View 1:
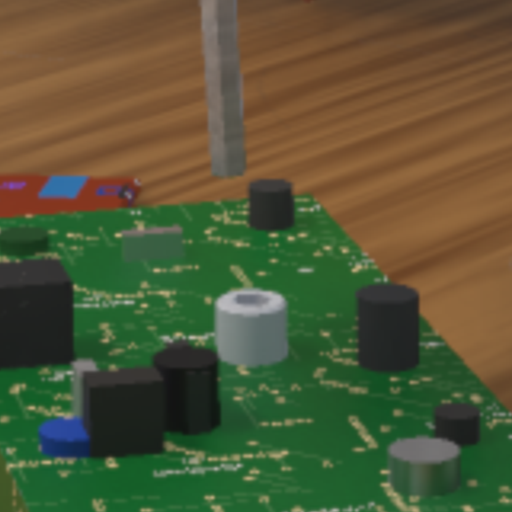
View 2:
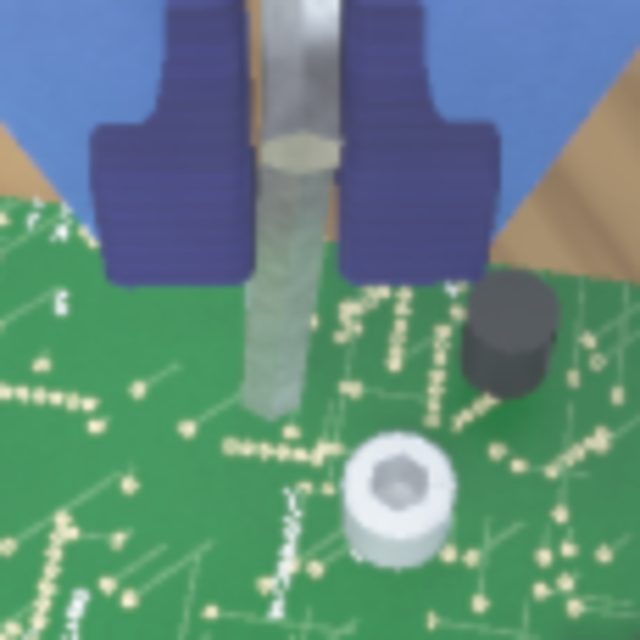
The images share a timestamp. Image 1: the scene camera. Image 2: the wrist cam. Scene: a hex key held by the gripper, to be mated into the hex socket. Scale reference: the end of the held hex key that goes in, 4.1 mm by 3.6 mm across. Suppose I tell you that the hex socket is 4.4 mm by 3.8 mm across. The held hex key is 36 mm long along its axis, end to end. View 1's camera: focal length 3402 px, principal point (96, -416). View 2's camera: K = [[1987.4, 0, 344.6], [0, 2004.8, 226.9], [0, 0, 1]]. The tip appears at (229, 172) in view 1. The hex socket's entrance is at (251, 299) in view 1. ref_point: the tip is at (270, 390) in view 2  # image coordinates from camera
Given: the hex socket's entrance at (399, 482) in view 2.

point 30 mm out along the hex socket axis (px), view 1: (246, 22)
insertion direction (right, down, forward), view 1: [0.02, 0.99, 0.11]
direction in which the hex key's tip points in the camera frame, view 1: [0.07, 0.98, 0.18]
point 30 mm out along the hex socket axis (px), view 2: (422, 257)
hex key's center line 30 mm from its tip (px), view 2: (296, 157)
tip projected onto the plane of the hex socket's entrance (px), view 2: (273, 466)
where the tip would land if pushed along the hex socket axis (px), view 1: (231, 275)

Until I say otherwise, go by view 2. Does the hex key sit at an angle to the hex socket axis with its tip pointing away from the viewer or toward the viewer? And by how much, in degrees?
away, 4 degrees

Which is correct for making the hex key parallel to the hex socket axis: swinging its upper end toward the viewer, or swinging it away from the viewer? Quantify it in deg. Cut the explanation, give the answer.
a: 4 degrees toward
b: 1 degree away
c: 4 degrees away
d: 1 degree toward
c

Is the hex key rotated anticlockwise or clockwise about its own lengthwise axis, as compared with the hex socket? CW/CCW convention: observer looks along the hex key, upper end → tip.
anticlockwise

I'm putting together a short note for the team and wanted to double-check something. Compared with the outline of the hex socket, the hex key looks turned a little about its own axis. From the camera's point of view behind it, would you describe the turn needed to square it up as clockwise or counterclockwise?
Clockwise

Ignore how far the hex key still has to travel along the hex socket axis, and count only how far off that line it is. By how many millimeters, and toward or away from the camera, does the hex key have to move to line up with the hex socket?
0.8 mm toward the camera.

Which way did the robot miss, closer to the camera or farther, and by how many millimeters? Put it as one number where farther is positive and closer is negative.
+0.8 mm

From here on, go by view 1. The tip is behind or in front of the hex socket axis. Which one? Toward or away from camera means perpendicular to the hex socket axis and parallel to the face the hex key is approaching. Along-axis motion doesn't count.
behind

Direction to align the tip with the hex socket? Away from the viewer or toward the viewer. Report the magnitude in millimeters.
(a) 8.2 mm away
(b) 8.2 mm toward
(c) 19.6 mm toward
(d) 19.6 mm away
b
